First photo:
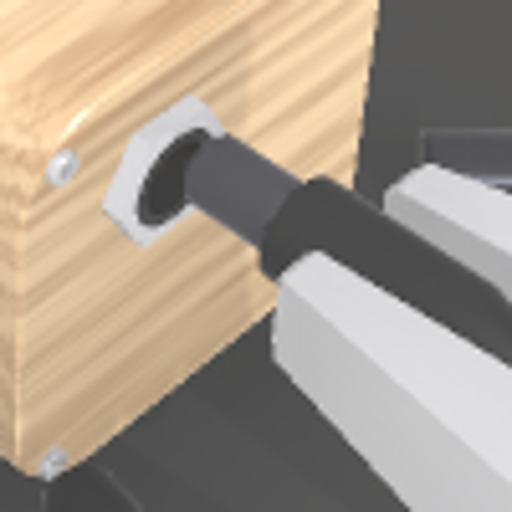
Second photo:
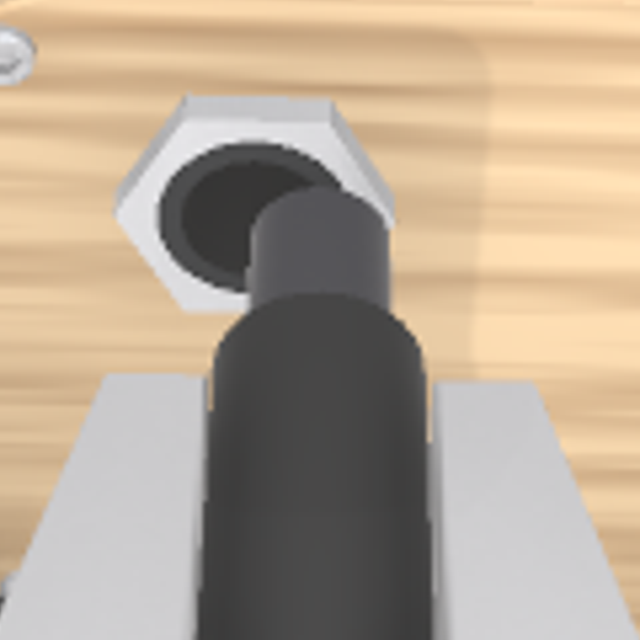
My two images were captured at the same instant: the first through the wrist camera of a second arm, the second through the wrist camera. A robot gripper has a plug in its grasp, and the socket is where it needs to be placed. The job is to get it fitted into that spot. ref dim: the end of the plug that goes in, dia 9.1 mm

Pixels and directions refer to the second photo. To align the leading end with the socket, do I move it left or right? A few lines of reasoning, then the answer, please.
Leading end at [320, 229], socket at [254, 219]
Gap along the axis ≈ 0.2 mm
Pushed straight in, it lands at [320, 227]
Its miss has a component of 66.1 px right
Scale that way ≈ 15.22 px/mm
Offset = 66.1 / 15.22 = 4.3 mm
So: left
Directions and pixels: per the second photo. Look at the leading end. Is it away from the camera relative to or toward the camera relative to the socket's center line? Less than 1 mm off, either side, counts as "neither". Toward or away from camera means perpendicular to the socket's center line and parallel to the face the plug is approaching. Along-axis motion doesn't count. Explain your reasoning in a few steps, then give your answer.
The second photo: leading end at [320, 229], socket at [254, 219]
The first photo: leading end at [202, 163], socket at [175, 177]
Let g be the gap along the axis, d the offset away from the second photo's camera, and s the offset to the right in the second photo
s ≈ 4.3 mm
In the second photo it looks 0.5 mm out along the axis: 0.63 g + 0.78 d - 0.02 s = 0.5
In the first photo it looks 1.6 mm out along the axis: 0.89 g + 0.36 d + 0.28 s = 1.6
Solving: g = 0.2 mm, d = 0.6 mm
So: neither
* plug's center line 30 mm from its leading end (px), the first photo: [410, 302]
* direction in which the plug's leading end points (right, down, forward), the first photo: [-0.75, -0.49, 0.45]
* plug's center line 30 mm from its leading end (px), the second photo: [316, 566]
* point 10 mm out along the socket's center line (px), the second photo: [250, 320]
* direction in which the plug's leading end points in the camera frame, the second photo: [-0.03, -0.55, 0.83]
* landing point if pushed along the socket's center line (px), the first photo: [201, 162]
